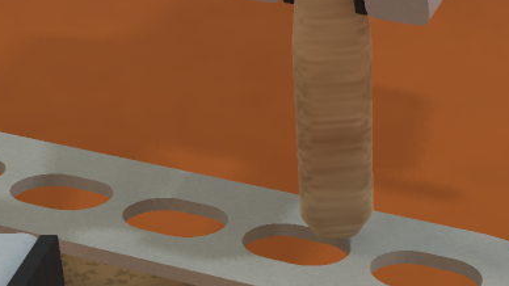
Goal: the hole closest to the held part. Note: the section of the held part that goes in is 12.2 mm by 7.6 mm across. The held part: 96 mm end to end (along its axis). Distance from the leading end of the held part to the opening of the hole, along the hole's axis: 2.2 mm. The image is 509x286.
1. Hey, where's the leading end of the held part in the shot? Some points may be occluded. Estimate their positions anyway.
(337, 231)

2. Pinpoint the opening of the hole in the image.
(296, 243)

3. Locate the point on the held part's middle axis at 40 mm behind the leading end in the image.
(331, 12)

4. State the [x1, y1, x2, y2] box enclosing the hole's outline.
[242, 223, 350, 265]

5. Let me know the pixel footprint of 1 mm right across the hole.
6.0

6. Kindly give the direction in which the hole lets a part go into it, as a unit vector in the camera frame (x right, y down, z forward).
[-0.07, 0.92, 0.39]

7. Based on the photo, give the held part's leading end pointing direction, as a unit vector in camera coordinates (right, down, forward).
[-0.01, 0.85, 0.53]

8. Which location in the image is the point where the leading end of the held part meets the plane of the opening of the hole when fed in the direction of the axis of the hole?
(336, 242)

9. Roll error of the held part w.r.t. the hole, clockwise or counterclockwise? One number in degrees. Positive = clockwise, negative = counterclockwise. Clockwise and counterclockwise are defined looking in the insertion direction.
-30

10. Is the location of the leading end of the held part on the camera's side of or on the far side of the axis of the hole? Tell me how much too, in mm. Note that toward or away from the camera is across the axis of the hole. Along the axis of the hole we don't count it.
far side, 1.1 mm

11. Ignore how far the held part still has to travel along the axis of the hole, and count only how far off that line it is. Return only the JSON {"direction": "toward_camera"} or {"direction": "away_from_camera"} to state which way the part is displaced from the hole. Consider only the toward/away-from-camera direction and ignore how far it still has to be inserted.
{"direction": "away_from_camera"}

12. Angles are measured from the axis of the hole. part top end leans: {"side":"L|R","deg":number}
{"side":"L","deg":4}

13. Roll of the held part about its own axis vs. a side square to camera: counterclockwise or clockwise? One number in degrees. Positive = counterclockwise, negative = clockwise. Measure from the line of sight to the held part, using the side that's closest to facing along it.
6

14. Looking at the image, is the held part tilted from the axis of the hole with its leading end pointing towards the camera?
no
